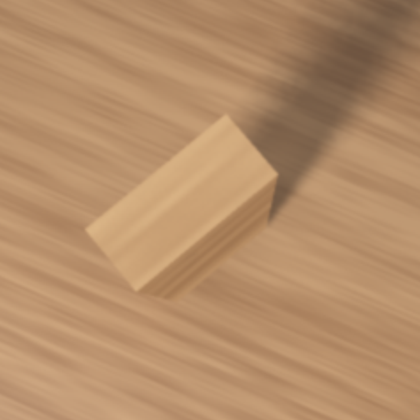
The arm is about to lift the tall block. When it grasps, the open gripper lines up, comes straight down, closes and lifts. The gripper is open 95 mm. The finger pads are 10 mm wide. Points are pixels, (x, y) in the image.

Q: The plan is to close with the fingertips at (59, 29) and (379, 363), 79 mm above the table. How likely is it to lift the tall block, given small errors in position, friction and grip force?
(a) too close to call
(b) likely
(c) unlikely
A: b
